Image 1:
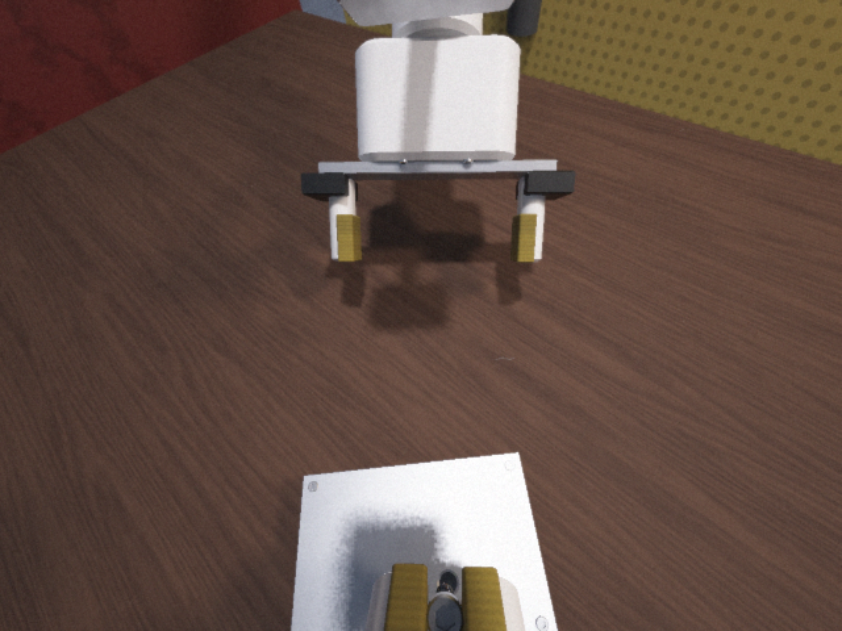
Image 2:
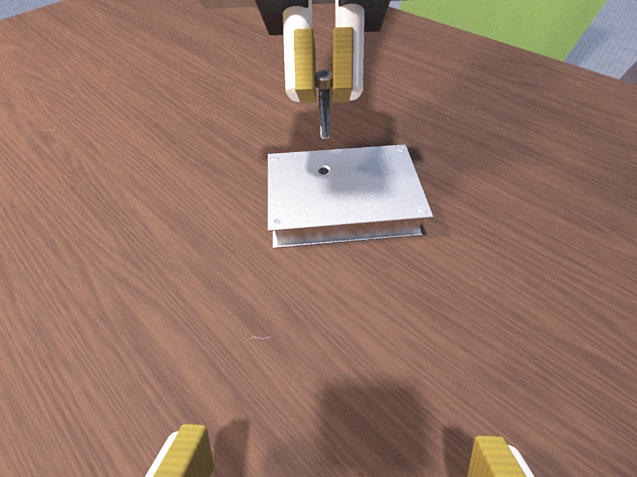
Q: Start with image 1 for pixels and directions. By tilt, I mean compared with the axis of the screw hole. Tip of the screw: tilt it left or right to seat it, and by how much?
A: Right by 2.0°

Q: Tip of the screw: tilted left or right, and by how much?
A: Left by 2.0°
